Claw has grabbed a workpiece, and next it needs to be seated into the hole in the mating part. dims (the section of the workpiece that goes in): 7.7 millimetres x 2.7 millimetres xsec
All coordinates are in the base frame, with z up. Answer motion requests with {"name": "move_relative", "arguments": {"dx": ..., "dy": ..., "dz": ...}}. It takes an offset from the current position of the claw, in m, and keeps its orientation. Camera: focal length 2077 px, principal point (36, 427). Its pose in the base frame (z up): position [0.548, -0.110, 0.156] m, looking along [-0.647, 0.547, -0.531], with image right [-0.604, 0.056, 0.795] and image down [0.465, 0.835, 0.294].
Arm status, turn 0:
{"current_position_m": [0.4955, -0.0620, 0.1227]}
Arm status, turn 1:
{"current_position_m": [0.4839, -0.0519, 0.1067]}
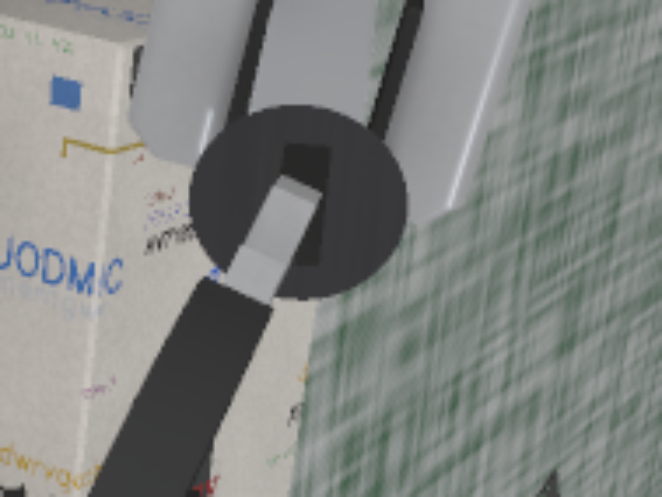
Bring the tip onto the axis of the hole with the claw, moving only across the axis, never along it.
{"name": "move_relative", "arguments": {"dx": 0.0001, "dy": 0.0024, "dz": -0.0001}}
